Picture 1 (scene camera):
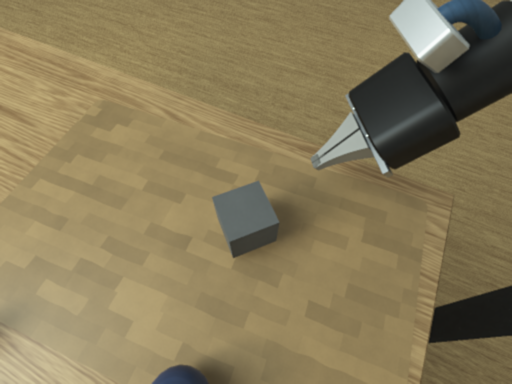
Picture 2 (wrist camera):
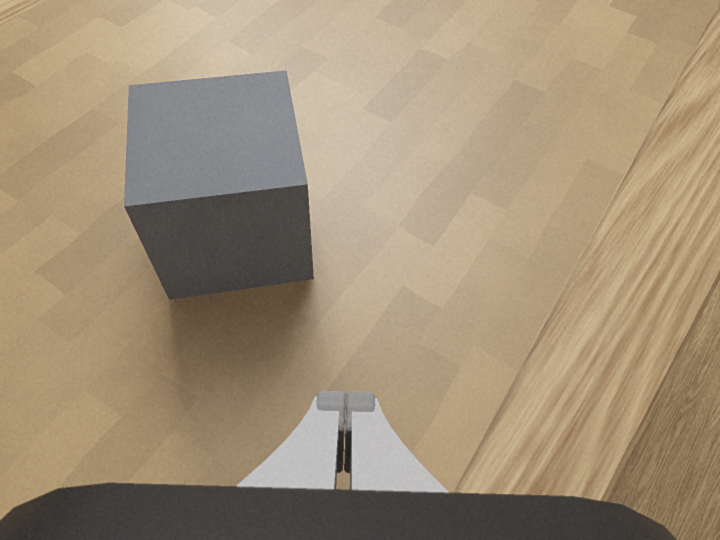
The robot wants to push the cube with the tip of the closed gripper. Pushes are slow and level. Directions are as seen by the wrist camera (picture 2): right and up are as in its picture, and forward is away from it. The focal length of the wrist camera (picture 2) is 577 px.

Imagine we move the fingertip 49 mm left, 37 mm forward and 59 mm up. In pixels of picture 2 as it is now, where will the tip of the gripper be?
(182, 182)

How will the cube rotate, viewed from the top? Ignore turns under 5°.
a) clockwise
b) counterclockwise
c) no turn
a
